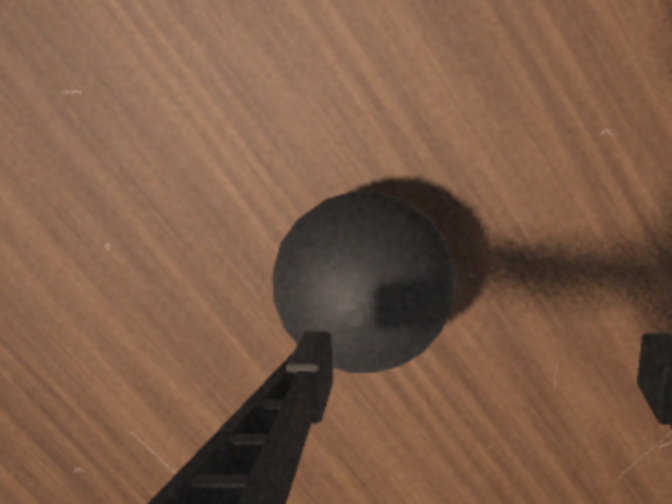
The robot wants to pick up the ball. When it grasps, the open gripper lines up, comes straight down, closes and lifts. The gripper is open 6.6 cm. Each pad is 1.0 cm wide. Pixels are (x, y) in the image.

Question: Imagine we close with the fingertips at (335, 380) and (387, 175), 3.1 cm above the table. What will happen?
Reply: It's held firmly, and lifts cleanly.
